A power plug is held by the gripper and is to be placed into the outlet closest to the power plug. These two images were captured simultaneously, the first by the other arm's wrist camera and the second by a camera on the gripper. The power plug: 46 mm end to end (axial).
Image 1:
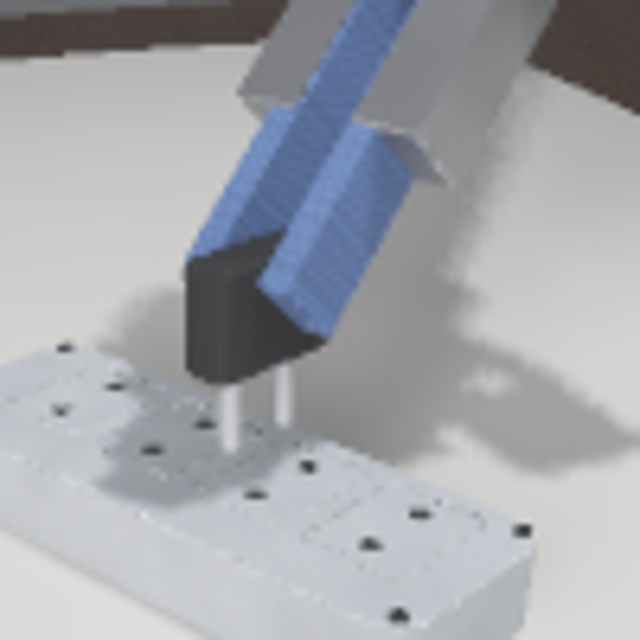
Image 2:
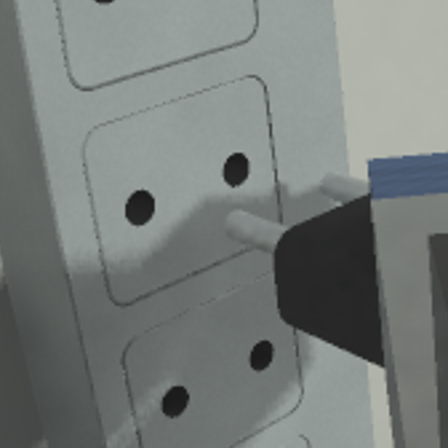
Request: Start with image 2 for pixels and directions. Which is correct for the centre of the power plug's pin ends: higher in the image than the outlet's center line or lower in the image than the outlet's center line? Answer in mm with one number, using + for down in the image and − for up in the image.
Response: -1.8
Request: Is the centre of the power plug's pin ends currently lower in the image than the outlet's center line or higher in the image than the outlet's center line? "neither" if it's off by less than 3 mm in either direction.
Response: neither
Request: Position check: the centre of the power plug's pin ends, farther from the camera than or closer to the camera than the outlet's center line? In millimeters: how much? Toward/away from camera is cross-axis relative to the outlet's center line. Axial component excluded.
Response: farther, 6.9 mm
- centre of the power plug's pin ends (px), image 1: [258, 435]
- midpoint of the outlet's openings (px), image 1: [282, 480]
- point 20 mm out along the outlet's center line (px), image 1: [284, 404]
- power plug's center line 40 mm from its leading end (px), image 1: [259, 270]
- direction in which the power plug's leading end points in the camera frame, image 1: [-0.01, 0.86, 0.50]
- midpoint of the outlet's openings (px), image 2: [189, 188]
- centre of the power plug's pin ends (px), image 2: [282, 203]
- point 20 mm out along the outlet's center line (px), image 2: [274, 214]
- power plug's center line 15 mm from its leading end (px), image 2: [352, 227]
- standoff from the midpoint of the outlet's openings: 13.8 mm
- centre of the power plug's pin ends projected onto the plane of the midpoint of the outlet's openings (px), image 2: [225, 186]
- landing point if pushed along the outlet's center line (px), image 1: [257, 487]
